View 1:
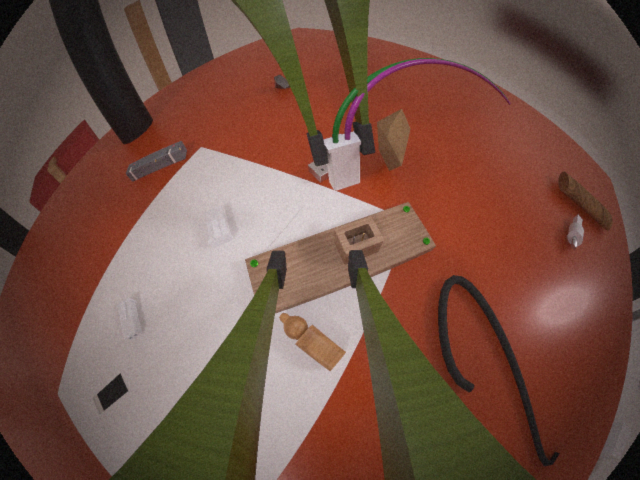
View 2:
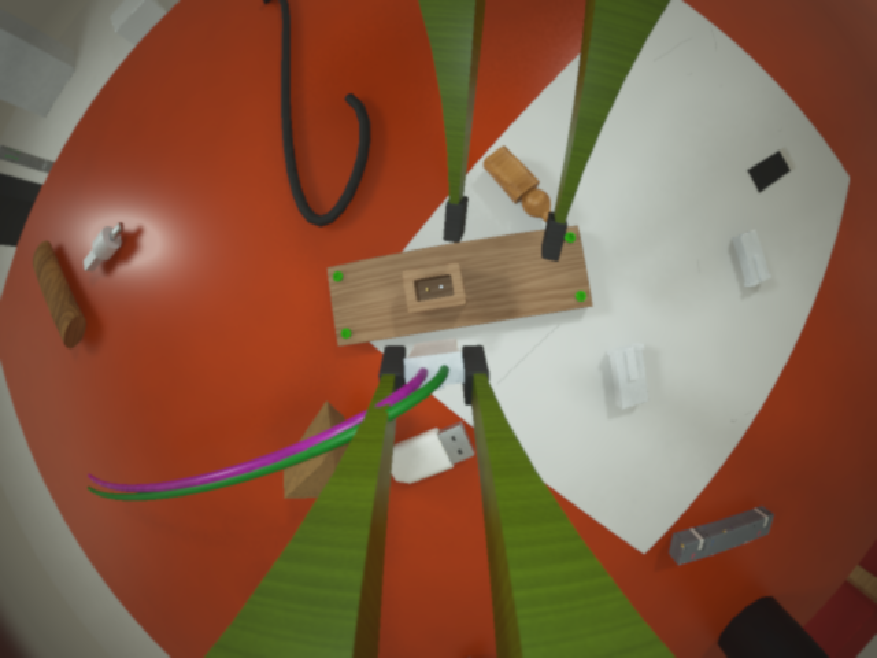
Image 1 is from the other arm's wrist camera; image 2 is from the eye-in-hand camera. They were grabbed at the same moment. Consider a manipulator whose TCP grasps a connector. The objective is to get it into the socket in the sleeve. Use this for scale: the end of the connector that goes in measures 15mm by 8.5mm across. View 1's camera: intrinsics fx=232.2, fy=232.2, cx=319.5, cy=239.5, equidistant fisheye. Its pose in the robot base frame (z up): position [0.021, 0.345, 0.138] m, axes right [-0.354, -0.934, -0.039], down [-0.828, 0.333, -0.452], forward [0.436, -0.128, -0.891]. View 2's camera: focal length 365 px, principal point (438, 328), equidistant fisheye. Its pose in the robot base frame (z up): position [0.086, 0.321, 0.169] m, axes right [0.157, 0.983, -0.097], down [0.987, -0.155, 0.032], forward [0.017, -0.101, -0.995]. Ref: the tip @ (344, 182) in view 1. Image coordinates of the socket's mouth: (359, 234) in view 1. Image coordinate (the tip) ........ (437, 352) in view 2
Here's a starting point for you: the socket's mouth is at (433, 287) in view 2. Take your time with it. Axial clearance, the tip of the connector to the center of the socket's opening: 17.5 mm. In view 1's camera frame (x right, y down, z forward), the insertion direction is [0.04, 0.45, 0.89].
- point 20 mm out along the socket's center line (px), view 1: (363, 214)
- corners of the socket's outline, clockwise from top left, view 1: (343, 232), (368, 223), (375, 236), (350, 245)
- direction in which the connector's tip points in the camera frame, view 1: [0.12, 0.52, 0.85]
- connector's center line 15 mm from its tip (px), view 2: (435, 361)
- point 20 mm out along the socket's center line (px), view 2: (427, 283)
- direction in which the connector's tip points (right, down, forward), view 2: [0.03, -0.12, 0.99]
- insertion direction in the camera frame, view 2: [0.10, -0.03, 0.99]
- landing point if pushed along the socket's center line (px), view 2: (441, 348)
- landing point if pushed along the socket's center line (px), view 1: (343, 201)
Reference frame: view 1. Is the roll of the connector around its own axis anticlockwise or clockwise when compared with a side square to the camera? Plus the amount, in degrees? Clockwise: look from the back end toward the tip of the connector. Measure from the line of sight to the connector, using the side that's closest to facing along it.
21 degrees anticlockwise
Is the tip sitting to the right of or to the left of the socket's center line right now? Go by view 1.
left
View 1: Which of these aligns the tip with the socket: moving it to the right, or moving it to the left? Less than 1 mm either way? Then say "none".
right
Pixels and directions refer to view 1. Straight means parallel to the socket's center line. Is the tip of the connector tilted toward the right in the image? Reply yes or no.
yes
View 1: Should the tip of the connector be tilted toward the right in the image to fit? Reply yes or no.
no
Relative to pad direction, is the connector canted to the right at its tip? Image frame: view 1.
no
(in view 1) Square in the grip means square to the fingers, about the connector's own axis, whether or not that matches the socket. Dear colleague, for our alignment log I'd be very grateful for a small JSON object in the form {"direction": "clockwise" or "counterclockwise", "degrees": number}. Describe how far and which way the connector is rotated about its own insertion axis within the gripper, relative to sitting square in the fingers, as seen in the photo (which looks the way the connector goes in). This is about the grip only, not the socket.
{"direction": "counterclockwise", "degrees": 8}
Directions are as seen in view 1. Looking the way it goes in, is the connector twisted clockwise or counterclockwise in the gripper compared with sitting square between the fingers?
It's twisted counterclockwise in the gripper.
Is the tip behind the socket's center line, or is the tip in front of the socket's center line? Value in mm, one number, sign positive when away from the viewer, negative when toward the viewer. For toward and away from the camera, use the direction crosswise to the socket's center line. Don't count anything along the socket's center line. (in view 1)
21
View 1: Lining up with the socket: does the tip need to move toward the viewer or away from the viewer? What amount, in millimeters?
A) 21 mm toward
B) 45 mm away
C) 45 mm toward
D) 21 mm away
A
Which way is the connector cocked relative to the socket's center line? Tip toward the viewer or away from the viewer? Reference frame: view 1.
toward
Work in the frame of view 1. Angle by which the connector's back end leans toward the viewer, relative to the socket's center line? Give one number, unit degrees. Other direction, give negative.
-3
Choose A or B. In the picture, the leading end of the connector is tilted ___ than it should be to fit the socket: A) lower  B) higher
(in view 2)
B
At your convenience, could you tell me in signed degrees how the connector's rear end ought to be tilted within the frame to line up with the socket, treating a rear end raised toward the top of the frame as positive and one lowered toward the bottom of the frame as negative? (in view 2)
+5°
